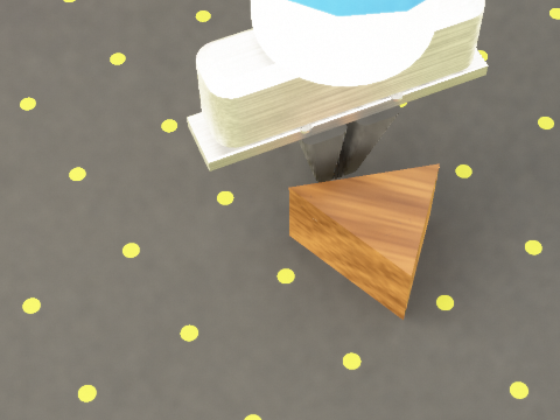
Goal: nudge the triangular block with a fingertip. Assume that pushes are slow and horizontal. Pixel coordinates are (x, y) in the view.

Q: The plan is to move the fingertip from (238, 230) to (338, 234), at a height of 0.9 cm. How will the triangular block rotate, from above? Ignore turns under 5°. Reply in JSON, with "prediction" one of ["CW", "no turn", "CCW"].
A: {"prediction": "CW"}
